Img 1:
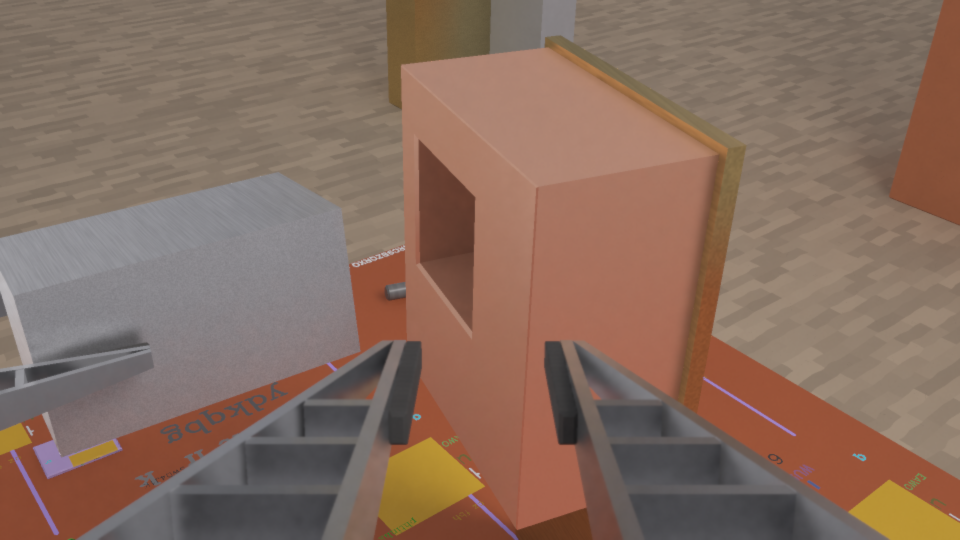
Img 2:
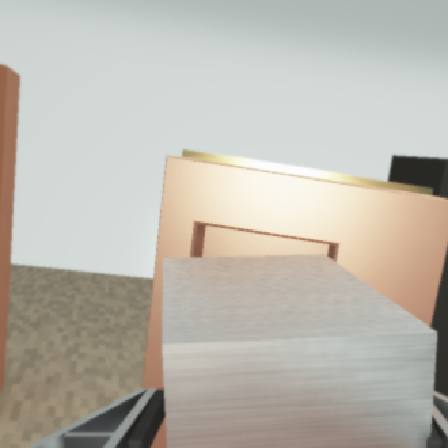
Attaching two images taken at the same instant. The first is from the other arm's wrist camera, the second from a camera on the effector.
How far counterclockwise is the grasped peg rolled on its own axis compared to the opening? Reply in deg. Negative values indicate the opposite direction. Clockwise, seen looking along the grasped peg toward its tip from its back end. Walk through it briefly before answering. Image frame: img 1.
Across its tip, its midline runs from (307, 189) to (327, 325)
Matched to the opening, that would run from (312, 192) to (323, 320)
So it's rolled about 9° counterclockwise
=> 9
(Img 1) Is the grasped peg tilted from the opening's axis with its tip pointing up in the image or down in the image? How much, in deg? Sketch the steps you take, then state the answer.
Tip at (318, 259)
50 mm back along its center line: (132, 313)
If it were straight, that would be at (125, 296)
The difference has a component of 18.1 px down in the image
At about 4.01 px/mm, that's 18.1 / 4.01 = 4.5 mm
Its back end leans asin(4.5 / 50) = 5° that way, so its tip points up in the image
=> up, 5°
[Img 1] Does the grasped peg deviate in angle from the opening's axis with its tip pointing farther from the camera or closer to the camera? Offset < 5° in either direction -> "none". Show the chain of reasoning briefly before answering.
If it were straight, the grasped peg would be seen about 78° from end-on
It's seen about 70° from end-on
Its back end leans 78 - 70 = 8° closer to the camera, so its tip points farther from the camera
=> farther
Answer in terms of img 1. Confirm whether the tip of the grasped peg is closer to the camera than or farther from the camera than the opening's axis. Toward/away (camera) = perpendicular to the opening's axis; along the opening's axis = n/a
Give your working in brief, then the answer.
Tip at (318, 259), opening at (442, 234)
Gap along the axis ≈ 36.1 mm
Pushed straight in, it lands at (440, 235)
Its miss has a component of 1.6 px farther from the camera
Scale that way ≈ 1.15 px/mm
Offset = 1.6 / 1.15 = 1.4 mm
=> farther
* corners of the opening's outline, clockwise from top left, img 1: (415, 138), (473, 199), (470, 334), (416, 263)
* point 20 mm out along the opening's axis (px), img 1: (375, 247)
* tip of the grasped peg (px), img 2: (246, 334)
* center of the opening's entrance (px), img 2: (256, 303)
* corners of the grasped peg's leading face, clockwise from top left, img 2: (163, 258), (324, 254), (321, 402), (170, 411)
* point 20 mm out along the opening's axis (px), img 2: (253, 317)
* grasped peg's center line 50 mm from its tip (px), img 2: (276, 404)
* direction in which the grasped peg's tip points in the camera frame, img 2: [-0.17, -0.27, 0.95]
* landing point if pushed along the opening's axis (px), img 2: (252, 305)
